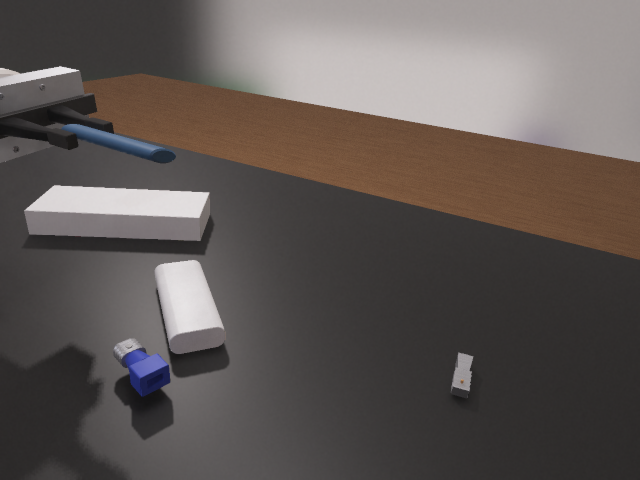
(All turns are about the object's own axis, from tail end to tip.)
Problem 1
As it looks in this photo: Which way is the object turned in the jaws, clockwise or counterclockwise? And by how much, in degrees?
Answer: Clockwise, 20°
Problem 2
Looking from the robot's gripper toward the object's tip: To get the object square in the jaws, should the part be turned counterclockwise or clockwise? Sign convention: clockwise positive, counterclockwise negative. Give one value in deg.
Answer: 20
